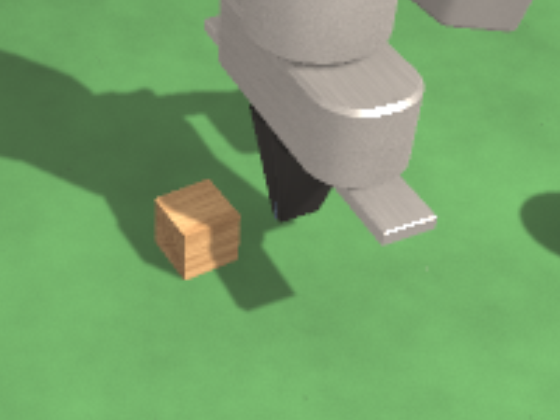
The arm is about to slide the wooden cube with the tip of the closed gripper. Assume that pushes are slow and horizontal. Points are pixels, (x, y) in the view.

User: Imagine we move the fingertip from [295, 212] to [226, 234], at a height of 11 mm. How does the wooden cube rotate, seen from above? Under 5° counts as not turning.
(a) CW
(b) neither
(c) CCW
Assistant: a
